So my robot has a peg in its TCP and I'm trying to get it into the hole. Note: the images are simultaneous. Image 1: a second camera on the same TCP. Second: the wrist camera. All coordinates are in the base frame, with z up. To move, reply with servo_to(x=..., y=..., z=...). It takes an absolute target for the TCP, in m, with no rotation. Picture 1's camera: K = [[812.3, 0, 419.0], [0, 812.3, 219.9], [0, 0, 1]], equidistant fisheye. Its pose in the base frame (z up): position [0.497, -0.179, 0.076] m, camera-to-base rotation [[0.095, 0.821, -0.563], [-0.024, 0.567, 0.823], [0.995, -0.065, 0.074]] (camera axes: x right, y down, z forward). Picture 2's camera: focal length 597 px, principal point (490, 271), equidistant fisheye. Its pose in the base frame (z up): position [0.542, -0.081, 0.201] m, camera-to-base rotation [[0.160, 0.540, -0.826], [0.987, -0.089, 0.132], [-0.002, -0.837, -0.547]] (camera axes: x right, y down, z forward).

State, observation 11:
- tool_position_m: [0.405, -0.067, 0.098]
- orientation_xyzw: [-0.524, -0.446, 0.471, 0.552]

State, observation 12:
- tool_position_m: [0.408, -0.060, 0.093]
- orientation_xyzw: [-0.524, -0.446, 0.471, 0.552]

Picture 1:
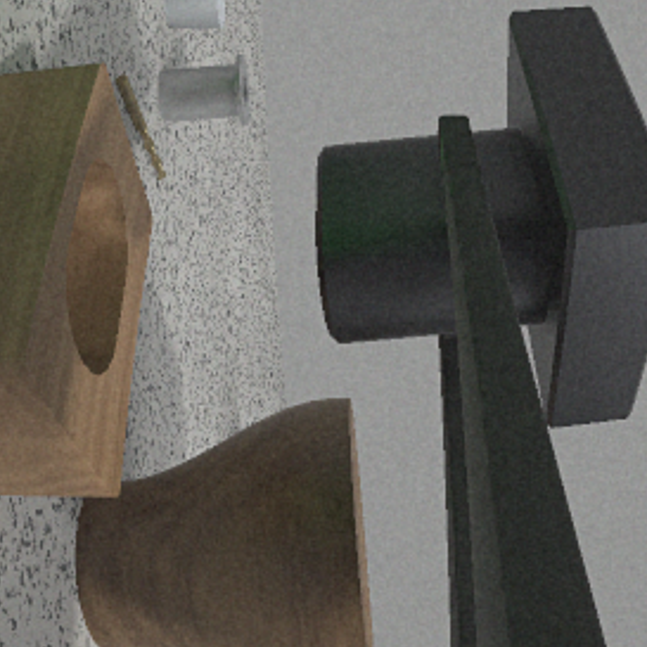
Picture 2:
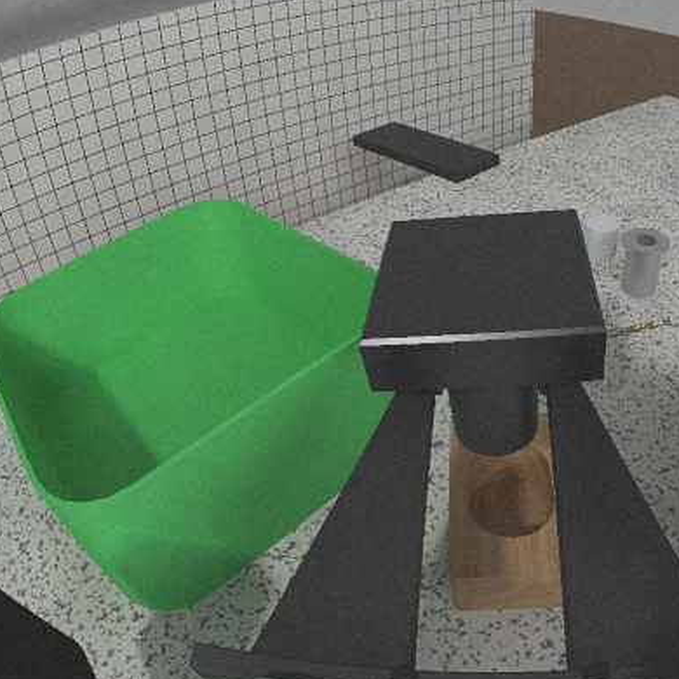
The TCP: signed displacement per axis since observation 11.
[0.003, 0.007, -0.005]
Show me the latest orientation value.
[-0.524, -0.446, 0.471, 0.552]
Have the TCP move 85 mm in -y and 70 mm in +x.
servo_to(x=0.478, y=-0.145, z=0.093)
